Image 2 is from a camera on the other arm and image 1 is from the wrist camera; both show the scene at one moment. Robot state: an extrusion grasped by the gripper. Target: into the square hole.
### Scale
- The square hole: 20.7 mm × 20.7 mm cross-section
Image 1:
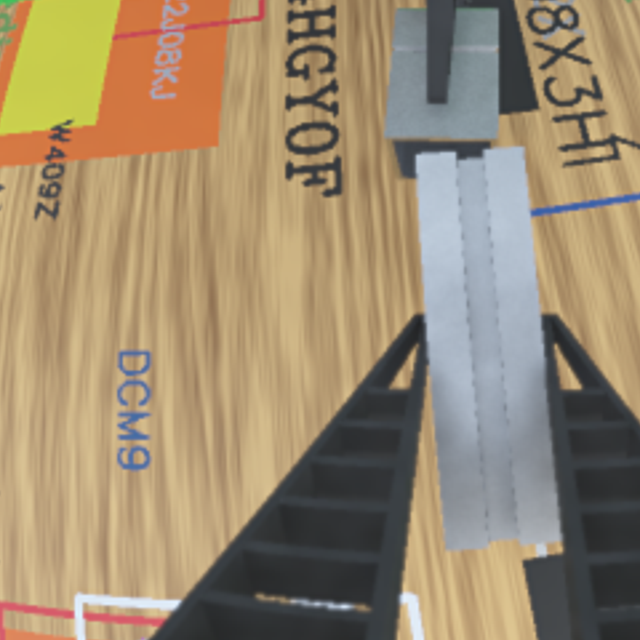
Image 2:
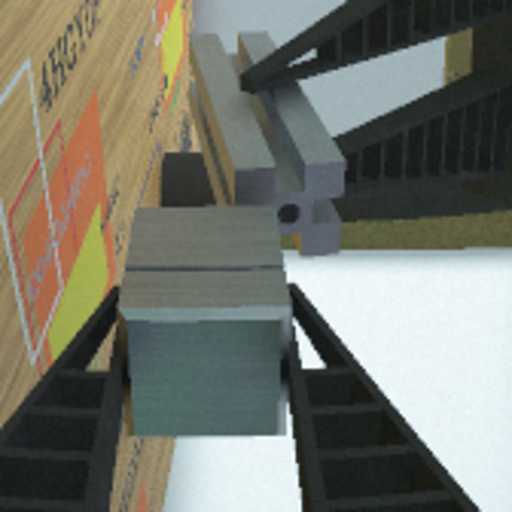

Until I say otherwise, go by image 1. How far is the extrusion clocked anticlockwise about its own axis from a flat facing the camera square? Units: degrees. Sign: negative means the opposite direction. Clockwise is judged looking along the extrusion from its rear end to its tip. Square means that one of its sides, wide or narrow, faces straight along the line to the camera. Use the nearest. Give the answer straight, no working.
0

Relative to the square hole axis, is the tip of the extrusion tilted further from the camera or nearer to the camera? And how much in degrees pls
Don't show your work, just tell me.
7 degrees nearer

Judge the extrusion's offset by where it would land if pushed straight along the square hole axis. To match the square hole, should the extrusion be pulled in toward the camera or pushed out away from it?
Pushed out

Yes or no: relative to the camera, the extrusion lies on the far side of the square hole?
No

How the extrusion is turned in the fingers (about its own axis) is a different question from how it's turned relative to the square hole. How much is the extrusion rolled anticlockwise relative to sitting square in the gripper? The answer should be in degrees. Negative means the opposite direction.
0

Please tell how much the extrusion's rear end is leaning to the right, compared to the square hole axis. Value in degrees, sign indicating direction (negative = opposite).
6

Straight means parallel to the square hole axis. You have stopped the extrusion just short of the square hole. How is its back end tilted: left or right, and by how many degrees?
Right, 6°
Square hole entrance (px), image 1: [443, 160]
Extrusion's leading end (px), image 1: [470, 165]
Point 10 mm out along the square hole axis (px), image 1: [442, 203]
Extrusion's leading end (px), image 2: [289, 214]
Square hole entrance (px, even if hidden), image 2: [205, 266]
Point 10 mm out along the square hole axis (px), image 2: [205, 240]
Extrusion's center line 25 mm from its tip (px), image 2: [262, 152]
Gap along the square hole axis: 7.5 mm
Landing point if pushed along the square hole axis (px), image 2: [293, 232]
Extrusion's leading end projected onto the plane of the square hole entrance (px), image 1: [471, 131]
